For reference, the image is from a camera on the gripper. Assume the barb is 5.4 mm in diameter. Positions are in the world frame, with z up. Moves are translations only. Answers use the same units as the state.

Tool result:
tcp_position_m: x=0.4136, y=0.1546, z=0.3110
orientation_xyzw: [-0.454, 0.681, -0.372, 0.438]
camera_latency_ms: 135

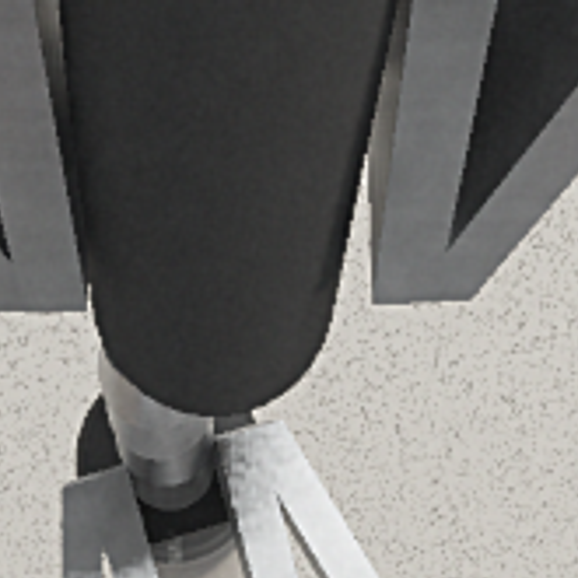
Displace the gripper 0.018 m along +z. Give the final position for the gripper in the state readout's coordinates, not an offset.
x=0.4136, y=0.1546, z=0.3290
